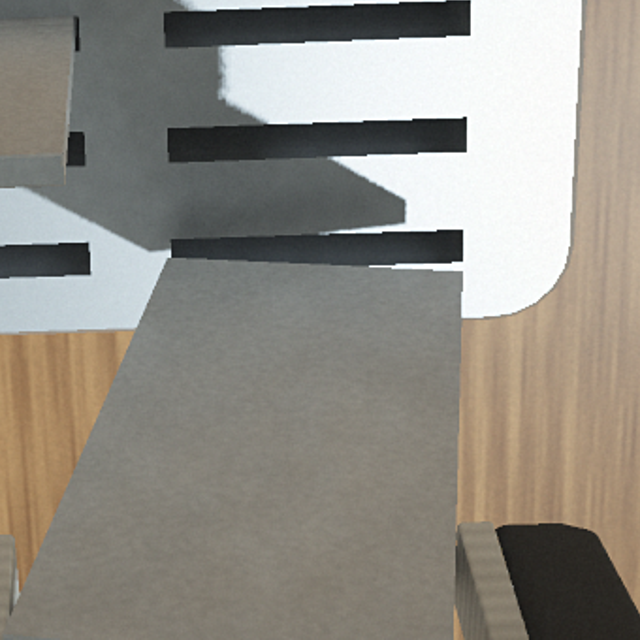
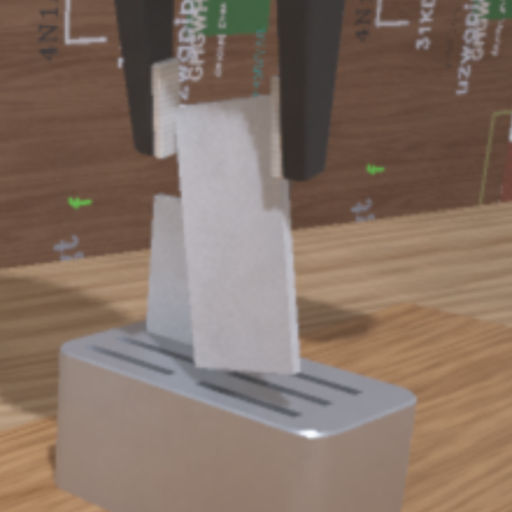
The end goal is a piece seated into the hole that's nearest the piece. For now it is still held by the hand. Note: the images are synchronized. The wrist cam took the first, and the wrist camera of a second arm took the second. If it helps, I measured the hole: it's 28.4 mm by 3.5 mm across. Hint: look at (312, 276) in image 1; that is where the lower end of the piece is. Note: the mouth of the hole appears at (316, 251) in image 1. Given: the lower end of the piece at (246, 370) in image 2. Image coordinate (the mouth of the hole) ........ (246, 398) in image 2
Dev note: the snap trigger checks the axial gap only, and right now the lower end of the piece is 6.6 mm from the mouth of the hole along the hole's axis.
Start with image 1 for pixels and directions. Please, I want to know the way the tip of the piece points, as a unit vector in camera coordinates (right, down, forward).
[0.23, -0.32, 0.92]
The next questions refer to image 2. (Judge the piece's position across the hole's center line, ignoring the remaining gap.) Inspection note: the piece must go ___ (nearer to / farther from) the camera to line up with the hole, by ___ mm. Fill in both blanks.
Nearer to, 1 mm
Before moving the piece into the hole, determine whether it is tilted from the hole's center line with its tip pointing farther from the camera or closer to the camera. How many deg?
closer, 7 deg
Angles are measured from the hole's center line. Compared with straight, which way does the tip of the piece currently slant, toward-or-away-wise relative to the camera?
Toward the camera
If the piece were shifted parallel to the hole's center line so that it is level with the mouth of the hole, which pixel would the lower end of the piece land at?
(243, 396)
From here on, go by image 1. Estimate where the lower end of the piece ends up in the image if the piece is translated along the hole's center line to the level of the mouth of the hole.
(304, 248)
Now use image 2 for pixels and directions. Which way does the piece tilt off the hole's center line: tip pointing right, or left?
right
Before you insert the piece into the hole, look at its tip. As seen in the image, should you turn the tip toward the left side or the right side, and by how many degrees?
The left side, 9 degrees
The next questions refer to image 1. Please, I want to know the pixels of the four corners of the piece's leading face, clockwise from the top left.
(167, 256), (463, 270), (462, 296), (168, 281)
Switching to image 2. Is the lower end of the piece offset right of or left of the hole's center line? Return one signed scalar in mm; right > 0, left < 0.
-1
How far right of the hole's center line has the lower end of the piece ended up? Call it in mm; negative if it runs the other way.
-1
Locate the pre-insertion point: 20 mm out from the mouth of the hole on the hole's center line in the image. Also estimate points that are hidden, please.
(254, 315)
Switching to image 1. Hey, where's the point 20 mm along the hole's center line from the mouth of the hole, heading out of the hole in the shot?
(343, 342)
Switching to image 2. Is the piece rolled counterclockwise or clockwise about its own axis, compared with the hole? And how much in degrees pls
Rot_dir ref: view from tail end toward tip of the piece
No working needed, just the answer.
0 deg
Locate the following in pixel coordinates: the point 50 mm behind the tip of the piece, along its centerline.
(229, 150)
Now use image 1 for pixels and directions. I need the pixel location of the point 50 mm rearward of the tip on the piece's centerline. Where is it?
(243, 574)
